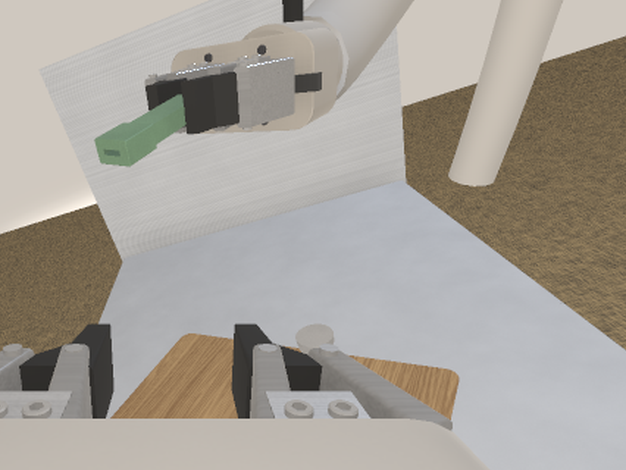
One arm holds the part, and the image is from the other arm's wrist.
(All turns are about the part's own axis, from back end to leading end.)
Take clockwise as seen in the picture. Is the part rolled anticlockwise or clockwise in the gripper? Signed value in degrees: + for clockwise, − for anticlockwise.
5
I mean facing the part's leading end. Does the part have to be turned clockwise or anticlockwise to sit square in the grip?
Anticlockwise
